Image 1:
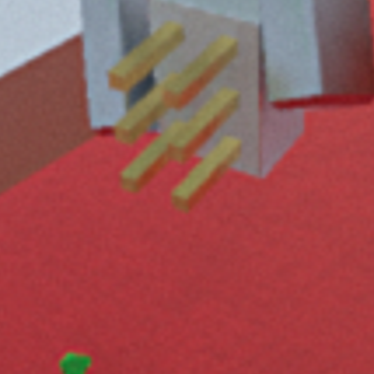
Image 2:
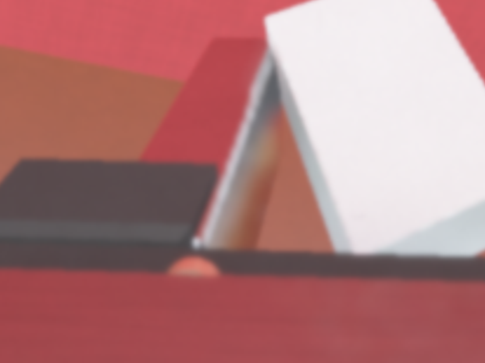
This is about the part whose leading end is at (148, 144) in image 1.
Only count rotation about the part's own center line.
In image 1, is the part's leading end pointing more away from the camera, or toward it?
toward
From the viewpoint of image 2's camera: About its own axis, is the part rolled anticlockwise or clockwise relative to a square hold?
anticlockwise
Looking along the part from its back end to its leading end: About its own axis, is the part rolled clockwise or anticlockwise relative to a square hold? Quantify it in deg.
anticlockwise, 25°
